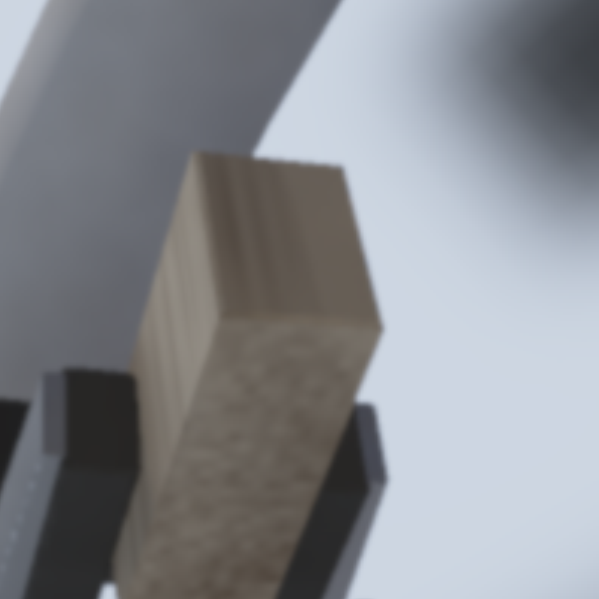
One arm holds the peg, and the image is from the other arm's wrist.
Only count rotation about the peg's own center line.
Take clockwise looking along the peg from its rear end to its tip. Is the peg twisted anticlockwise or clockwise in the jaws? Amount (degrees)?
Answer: Clockwise, 3°
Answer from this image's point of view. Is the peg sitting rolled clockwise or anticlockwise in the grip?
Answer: Anticlockwise
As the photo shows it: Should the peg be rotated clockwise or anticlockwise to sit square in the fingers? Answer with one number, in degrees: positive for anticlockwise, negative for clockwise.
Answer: -3
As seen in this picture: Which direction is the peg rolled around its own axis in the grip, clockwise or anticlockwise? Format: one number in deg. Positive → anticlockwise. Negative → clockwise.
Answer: 3
